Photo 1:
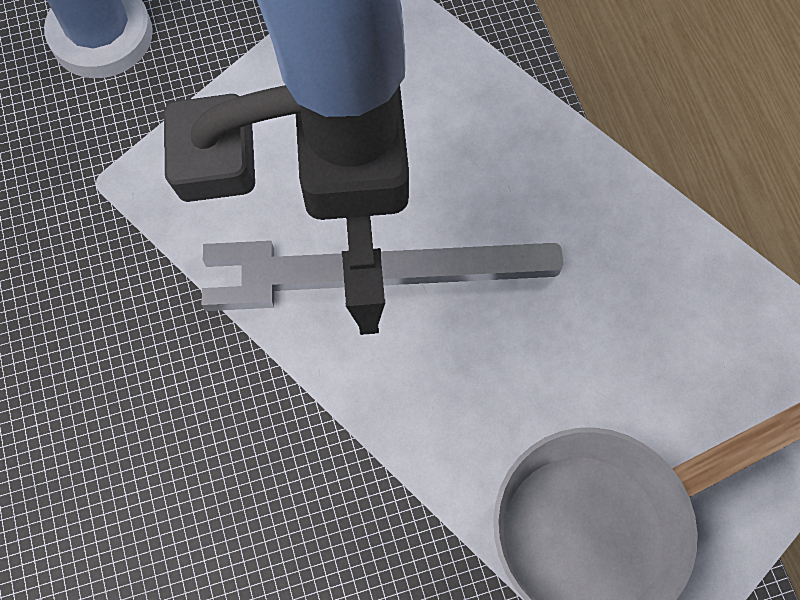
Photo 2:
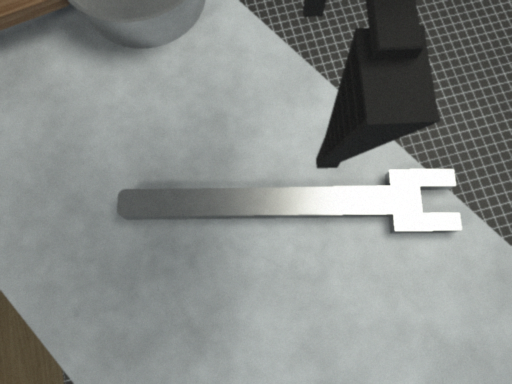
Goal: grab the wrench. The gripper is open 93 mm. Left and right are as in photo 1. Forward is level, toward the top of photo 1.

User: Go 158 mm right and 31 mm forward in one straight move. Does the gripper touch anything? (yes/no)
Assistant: no
